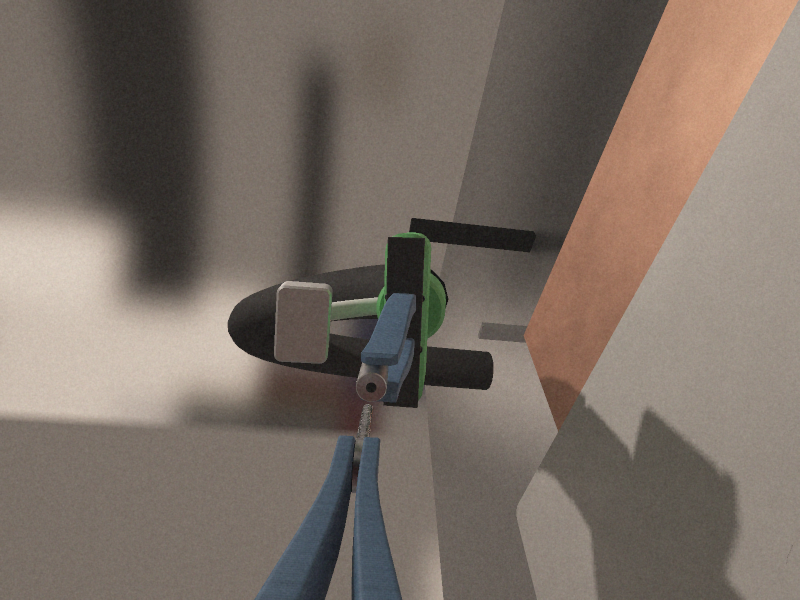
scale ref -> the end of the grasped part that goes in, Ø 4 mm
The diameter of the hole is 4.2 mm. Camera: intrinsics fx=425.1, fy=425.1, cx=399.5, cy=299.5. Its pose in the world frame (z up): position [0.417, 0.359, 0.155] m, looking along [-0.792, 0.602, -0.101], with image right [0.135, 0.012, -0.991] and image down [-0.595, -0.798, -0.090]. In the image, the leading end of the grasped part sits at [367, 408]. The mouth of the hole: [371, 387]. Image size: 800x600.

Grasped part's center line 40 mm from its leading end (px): [356, 472]
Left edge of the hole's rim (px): [365, 386]
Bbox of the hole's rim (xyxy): [365, 382, 376, 392]
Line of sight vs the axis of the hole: 22 degrees
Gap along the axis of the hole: 14 mm
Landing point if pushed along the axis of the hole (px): [370, 394]
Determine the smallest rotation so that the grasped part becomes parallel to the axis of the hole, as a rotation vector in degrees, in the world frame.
[0, 0, 0]
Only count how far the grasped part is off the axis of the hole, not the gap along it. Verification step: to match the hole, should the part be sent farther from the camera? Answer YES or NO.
NO
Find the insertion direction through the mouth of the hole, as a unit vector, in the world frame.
[-0.68, 0.73, -0.09]
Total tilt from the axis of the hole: 0 degrees
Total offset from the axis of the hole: 3 mm
